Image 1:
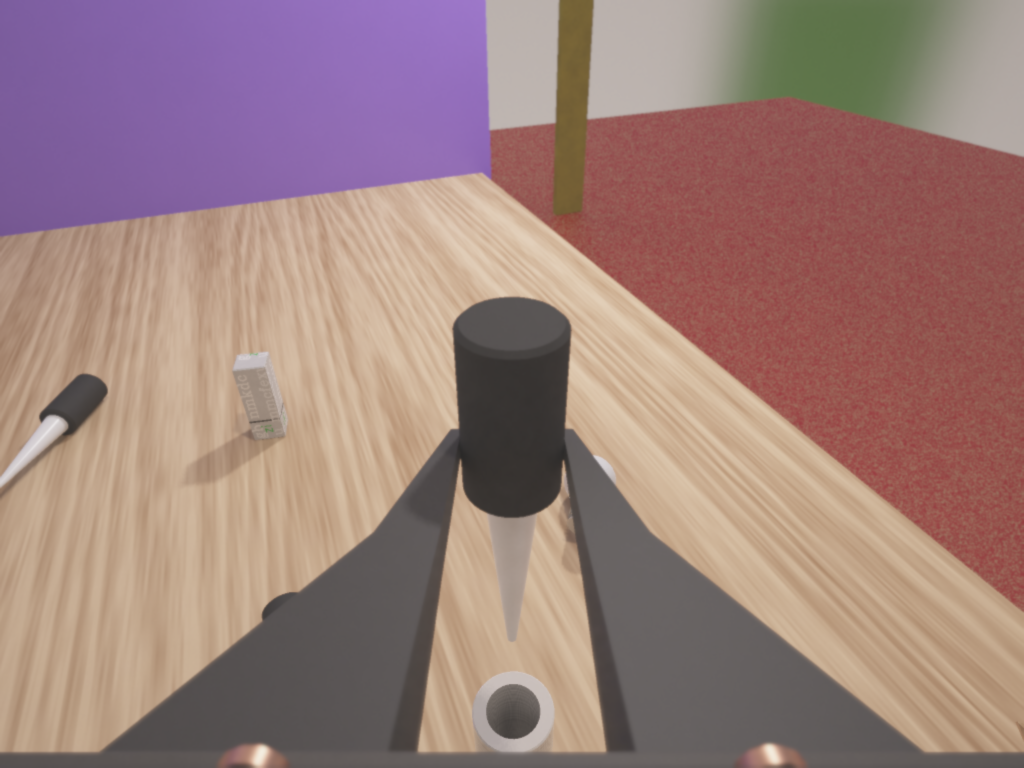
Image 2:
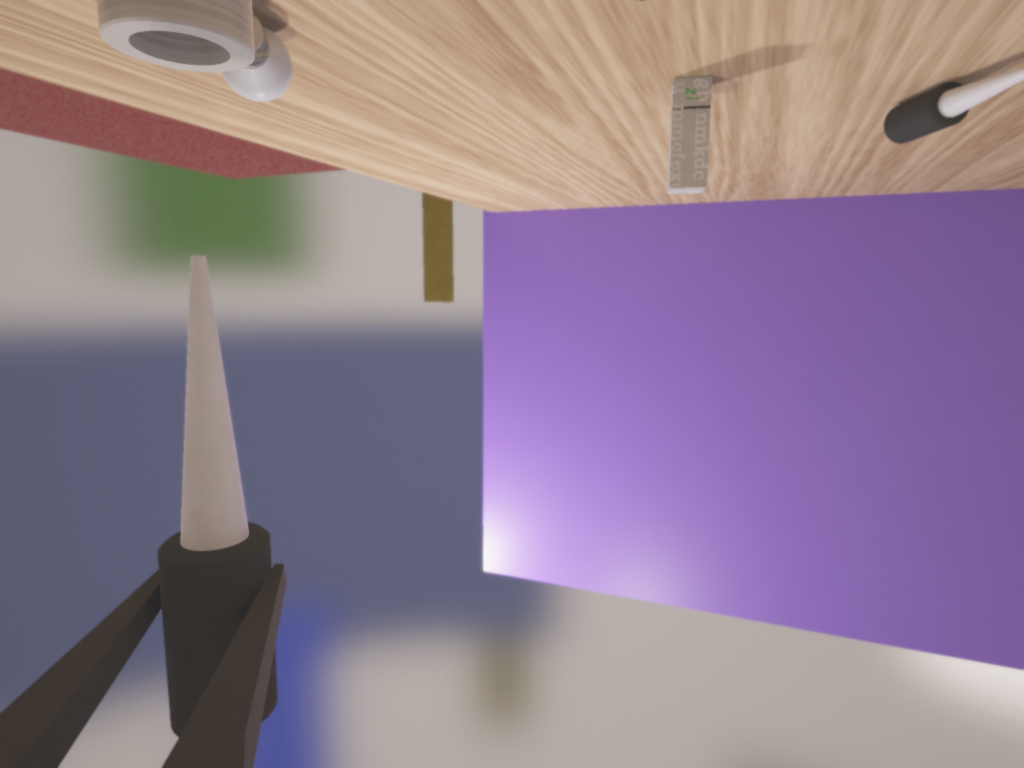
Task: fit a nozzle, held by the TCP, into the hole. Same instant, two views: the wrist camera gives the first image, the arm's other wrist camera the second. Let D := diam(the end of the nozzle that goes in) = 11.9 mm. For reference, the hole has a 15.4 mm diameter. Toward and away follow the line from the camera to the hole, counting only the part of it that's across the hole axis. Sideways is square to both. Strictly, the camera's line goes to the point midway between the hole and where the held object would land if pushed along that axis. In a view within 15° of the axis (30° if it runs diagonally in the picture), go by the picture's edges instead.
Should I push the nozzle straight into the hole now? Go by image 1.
Yes. It's lined up and straight, so guide it straight in.
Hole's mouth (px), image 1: (513, 710)
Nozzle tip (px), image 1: (511, 637)
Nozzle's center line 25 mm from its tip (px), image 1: (511, 574)
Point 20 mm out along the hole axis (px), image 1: (512, 672)
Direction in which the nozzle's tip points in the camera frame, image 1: [0.00, 0.81, 0.58]
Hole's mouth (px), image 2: (181, 49)
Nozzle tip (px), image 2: (198, 256)
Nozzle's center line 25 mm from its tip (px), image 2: (206, 393)
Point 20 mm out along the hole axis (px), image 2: (189, 171)
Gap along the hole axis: 34.4 mm
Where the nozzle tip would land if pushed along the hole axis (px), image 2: (183, 51)
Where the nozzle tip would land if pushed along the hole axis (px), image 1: (513, 707)

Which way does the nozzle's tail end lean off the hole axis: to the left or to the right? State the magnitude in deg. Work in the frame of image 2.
0.6° left
